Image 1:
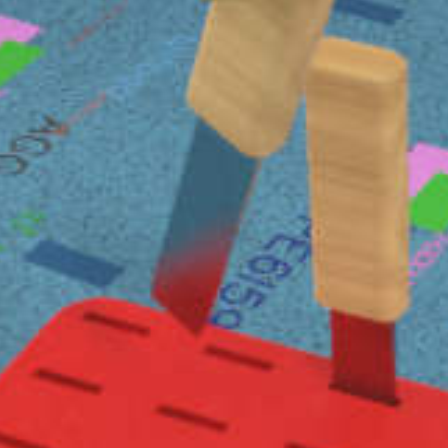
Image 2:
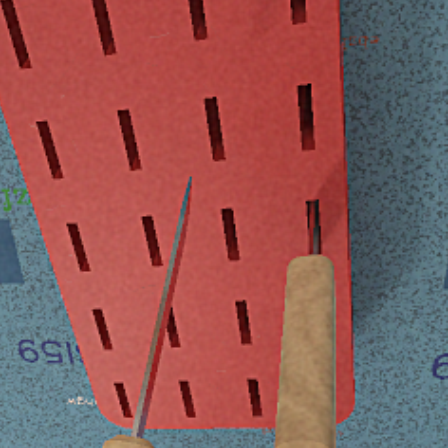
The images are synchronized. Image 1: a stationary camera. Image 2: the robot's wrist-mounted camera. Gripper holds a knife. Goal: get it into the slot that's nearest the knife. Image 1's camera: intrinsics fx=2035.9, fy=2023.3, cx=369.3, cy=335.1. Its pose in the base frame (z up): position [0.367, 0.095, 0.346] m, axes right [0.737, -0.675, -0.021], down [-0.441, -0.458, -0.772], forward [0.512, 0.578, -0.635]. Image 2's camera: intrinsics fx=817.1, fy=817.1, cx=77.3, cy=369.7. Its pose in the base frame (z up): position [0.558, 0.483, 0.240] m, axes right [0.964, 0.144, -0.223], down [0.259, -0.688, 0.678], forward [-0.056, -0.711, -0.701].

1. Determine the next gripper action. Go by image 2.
Swing the knife's back end 21 degrees toward the camera, pivoting on its tip. Turn it 15 degrees counterclockwise, as seen from its back end. Move the knife 2.4 mm right and 1.1 mm toward the camera. Then slide it straight in.
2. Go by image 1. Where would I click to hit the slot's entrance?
(191, 418)
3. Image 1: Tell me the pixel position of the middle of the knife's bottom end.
(175, 317)
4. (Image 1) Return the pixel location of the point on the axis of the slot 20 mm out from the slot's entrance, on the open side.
(184, 350)
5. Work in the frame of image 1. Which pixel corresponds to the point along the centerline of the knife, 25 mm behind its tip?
(196, 248)
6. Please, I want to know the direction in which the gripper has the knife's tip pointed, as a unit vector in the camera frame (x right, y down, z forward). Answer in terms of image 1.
[-0.25, 0.57, 0.79]
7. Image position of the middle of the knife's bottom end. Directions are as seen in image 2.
(189, 195)
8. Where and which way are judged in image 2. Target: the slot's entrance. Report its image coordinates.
(214, 130)
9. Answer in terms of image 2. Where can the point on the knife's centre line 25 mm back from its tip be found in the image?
(169, 285)
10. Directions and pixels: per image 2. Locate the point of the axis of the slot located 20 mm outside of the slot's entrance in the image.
(206, 168)
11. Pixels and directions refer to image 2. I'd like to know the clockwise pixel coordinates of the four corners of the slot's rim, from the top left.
(203, 98), (216, 96), (225, 160), (213, 161)
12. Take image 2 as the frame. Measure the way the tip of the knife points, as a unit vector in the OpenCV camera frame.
[0.23, -0.89, 0.40]
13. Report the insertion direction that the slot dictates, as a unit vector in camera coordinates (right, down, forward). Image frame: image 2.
[0.22, -0.68, 0.70]
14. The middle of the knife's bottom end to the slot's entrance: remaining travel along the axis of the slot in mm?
31.5 mm
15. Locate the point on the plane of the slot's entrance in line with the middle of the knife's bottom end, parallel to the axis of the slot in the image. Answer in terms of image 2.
(204, 132)
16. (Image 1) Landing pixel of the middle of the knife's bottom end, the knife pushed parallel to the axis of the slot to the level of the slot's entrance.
(186, 425)
